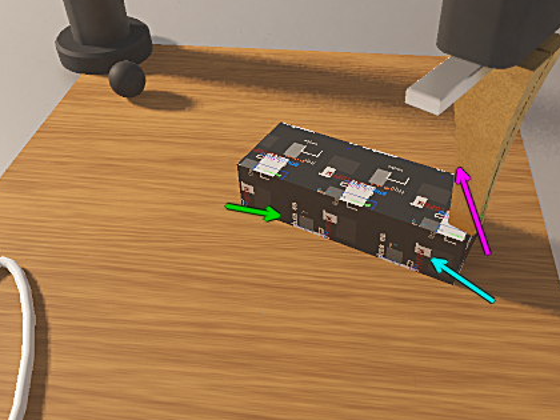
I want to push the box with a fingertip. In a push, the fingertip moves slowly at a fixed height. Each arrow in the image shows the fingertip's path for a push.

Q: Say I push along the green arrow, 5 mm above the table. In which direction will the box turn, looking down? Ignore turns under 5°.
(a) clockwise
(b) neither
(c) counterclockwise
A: b
